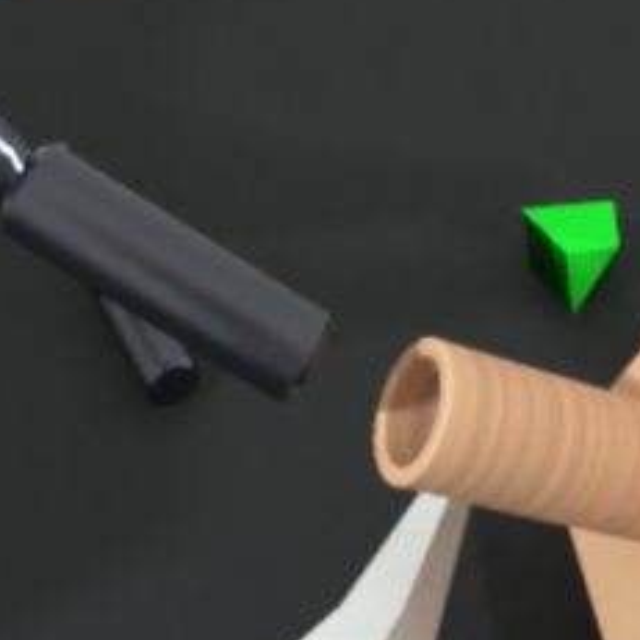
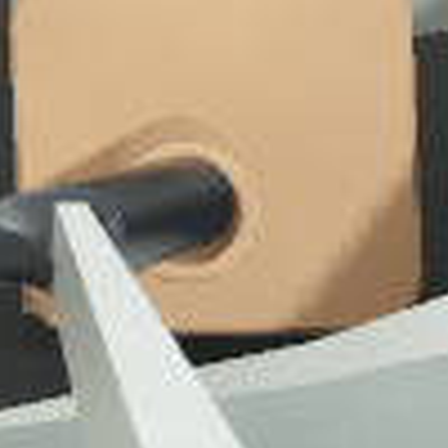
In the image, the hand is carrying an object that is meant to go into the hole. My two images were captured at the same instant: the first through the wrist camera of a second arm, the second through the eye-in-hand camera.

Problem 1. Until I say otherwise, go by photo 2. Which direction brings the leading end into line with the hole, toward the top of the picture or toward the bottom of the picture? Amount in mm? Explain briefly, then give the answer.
Leading end at [192, 201], hole at [186, 213]
Gap along the axis ≈ 13.1 mm
Pushed straight in, it lands at [188, 187]
Its miss has a component of 26.6 px toward the top of the picture
Scale that way ≈ 8.67 px/mm
Offset = 26.6 / 8.67 = 3.1 mm
Answer: Down, 3.1 mm
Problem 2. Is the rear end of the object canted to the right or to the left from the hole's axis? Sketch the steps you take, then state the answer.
Leading end at [192, 201]
30 mm back along its center line: [87, 231]
If it were straight, that would be at [202, 239]
The difference has a component of 115.2 px to the left
At about 10.58 px/mm, that's 115.2 / 10.58 = 10.9 mm
Its rear end leans asin(10.9 / 30) = 21° that way, so its leading end points to the right
Answer: Left
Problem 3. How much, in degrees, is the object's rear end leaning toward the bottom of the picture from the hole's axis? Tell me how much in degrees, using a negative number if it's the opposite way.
0
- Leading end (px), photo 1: [312, 362]
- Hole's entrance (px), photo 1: [409, 410]
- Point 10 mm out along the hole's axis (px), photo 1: [325, 387]
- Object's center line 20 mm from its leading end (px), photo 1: [142, 259]
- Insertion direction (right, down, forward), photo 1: [0.79, 0.27, 0.55]
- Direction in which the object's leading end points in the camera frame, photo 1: [0.82, 0.51, 0.27]
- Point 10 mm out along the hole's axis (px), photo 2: [189, 225]
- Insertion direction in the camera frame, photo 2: [0.18, -0.01, 0.98]
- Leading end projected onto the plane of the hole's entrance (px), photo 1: [423, 394]
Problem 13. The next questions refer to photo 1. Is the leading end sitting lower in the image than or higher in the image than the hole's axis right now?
Higher
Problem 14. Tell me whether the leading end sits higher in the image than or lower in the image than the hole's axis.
Higher
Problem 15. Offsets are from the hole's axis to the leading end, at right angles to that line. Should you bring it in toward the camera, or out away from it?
Out away from it
